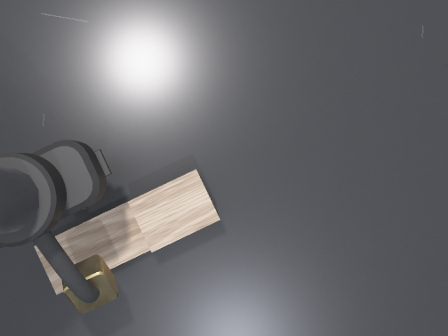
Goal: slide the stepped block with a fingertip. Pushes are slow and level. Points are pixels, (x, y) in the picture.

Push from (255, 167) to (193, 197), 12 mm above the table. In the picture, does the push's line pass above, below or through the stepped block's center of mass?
Through it

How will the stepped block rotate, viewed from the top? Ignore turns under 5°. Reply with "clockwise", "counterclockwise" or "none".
none
